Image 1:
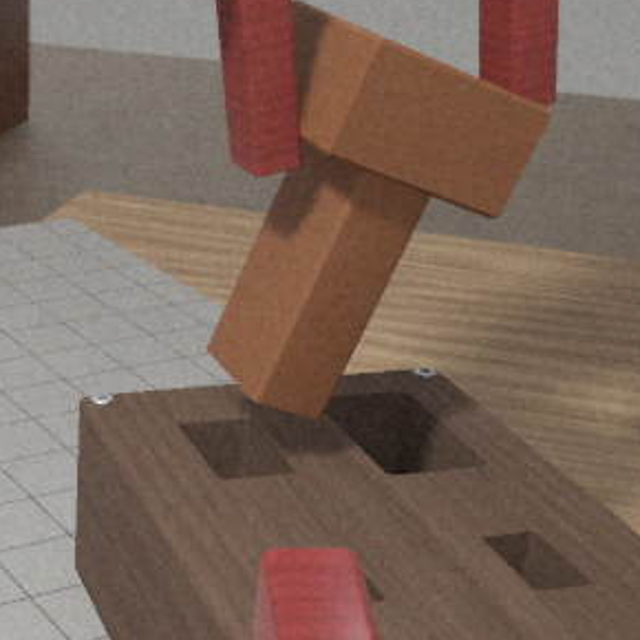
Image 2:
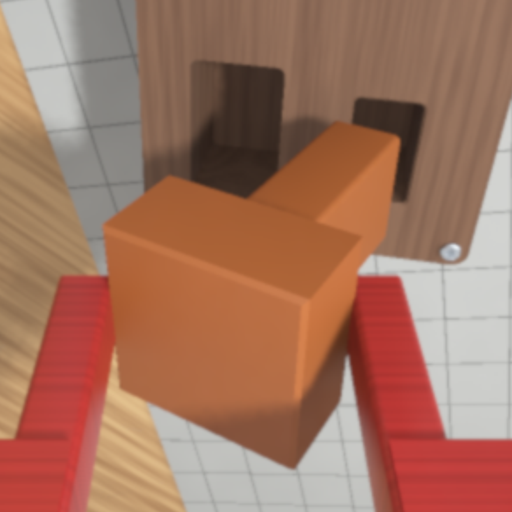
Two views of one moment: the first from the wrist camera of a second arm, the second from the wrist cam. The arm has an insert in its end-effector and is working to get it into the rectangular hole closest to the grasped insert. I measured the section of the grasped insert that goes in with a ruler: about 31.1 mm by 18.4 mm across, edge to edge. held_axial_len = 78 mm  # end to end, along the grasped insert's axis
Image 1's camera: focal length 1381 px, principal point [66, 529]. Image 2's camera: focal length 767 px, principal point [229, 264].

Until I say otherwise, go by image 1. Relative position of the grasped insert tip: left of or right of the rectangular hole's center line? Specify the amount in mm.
right, 4 mm
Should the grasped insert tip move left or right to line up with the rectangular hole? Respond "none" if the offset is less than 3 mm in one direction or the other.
left
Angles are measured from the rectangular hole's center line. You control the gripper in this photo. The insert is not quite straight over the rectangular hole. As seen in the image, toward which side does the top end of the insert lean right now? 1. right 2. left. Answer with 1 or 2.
1
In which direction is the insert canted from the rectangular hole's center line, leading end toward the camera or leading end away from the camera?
toward
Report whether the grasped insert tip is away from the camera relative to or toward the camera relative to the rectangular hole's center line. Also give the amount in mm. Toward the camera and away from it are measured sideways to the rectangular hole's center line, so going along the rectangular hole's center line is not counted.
away, 3 mm
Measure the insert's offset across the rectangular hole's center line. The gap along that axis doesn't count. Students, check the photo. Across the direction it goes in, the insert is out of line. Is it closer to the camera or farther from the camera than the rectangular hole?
Farther
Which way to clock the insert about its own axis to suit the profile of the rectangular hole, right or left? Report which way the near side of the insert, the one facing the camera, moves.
left
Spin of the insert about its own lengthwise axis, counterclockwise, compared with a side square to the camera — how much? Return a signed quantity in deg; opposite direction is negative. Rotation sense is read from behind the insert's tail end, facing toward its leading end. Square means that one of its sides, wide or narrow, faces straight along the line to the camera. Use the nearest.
31
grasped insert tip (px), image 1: [261, 383]
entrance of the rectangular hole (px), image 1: [236, 445]
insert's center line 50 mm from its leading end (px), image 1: [358, 179]
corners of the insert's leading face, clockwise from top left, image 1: [204, 347], [268, 366], [322, 421], [254, 402]
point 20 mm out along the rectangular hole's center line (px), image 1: [243, 366]
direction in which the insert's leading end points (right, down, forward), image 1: [-0.37, 0.85, 0.39]
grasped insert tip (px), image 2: [359, 181]
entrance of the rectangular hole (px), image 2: [381, 153]
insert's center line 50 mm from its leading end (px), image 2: [268, 278]
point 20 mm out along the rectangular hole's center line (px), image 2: [379, 190]
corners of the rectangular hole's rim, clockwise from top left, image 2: [354, 98], [425, 105], [405, 205], [340, 197]
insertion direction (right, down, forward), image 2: [0.18, -0.59, 0.78]
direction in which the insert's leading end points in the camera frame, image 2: [0.52, -0.50, 0.69]
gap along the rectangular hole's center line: 15 mm
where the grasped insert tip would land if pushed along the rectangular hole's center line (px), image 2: [362, 154]
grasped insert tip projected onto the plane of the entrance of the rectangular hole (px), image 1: [255, 442]
